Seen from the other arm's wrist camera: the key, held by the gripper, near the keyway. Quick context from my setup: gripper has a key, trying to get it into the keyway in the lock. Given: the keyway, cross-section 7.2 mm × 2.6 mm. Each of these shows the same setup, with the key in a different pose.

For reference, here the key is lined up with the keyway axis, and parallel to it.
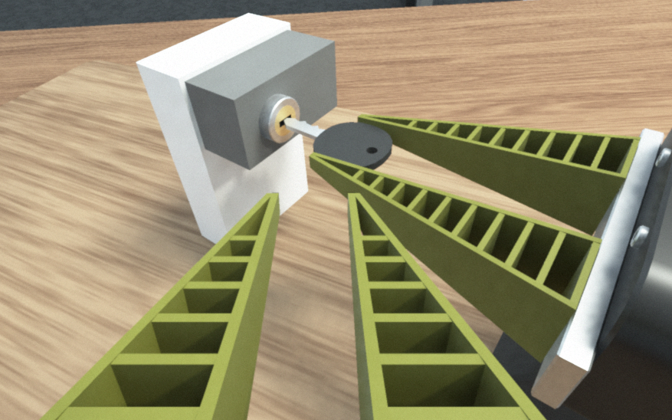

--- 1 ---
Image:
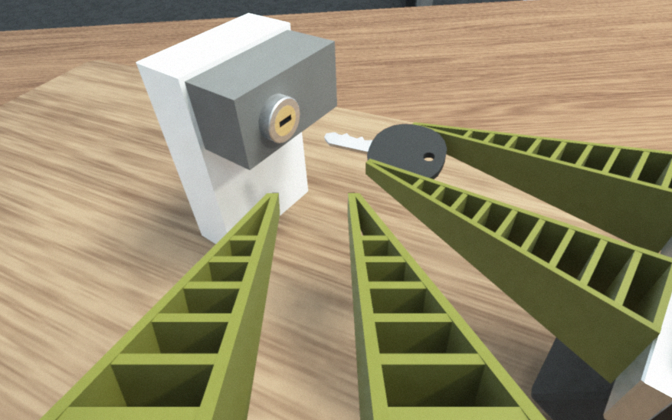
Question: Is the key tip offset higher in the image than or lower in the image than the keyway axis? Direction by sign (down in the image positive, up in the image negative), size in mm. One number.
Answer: 0.3
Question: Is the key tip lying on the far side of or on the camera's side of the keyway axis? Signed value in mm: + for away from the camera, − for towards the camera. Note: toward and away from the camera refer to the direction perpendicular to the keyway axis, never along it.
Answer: 4.1
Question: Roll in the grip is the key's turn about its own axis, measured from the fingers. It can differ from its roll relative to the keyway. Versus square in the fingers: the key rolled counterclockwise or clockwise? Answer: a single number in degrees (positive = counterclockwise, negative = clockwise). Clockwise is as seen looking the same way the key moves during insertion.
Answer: 14
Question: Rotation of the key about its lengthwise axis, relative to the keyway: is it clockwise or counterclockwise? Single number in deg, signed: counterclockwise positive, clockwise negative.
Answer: 14
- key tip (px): (325, 137)
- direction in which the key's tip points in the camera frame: [-0.91, -0.26, 0.33]

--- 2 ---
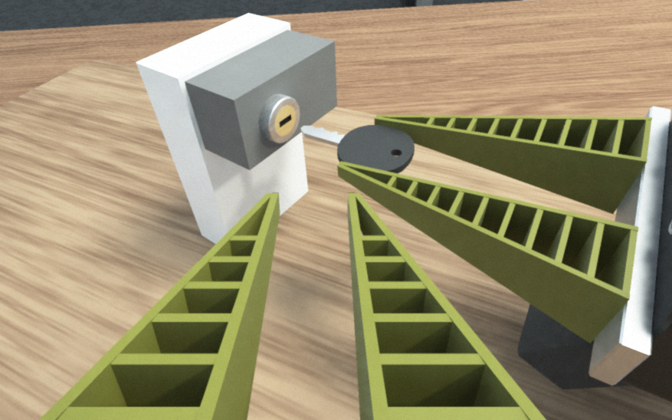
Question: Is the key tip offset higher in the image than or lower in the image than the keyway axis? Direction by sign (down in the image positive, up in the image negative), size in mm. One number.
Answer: 0.6
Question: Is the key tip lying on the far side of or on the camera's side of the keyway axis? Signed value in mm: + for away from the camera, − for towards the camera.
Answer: 4.0
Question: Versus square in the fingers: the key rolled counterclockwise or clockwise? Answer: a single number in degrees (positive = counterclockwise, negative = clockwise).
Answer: -3
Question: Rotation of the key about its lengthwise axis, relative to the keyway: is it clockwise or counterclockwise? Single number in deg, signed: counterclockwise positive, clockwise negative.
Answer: 2
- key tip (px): (302, 129)
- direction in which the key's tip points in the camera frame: [-0.87, -0.32, 0.38]

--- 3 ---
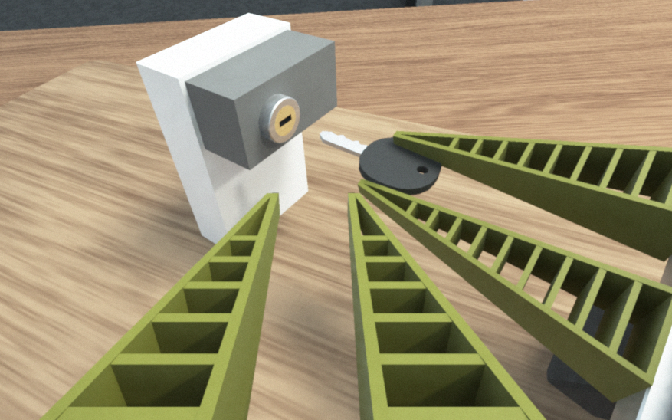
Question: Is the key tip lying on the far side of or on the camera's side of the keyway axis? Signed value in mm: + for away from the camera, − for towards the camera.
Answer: -1.4
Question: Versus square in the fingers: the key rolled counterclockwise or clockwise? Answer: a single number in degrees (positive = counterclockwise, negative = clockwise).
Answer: -18
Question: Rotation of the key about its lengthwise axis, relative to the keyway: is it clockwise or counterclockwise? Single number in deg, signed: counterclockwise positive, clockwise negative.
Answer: -1
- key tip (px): (321, 134)
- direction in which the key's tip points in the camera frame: [-0.85, -0.39, 0.34]

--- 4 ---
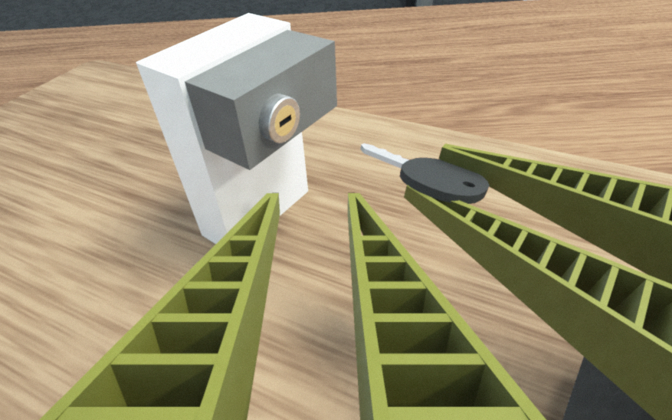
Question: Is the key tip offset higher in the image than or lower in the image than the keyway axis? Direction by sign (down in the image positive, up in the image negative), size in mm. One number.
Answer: -1.2
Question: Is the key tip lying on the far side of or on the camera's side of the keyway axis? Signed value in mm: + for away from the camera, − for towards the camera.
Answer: 1.3
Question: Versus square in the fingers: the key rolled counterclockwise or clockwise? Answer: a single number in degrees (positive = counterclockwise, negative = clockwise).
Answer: -18
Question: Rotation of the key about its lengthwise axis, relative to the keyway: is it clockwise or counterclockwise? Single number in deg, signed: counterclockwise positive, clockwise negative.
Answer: -18
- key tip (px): (362, 146)
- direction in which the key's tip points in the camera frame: [-0.78, -0.41, 0.47]
